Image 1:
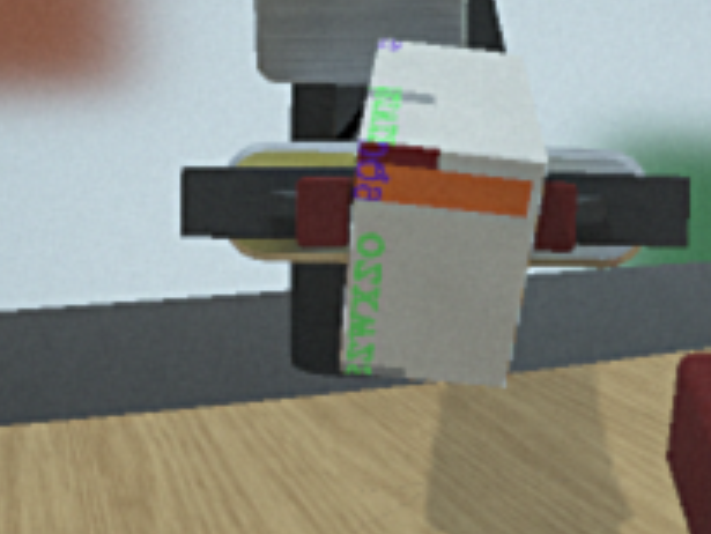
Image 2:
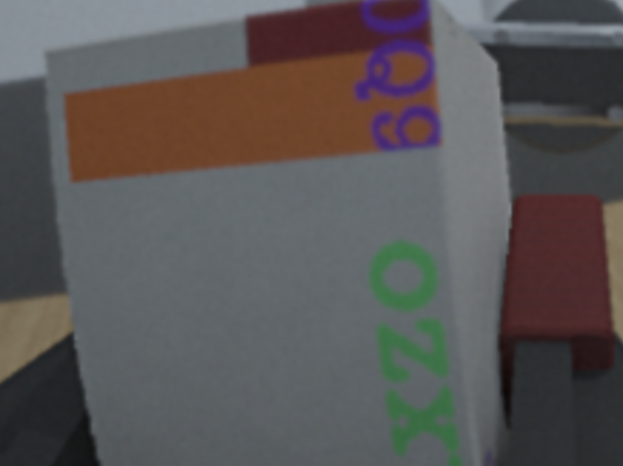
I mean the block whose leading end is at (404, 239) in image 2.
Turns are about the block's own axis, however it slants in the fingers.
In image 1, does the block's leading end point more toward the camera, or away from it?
Toward
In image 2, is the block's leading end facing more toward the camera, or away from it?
Away
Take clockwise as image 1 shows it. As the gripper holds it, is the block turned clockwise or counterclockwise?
Clockwise
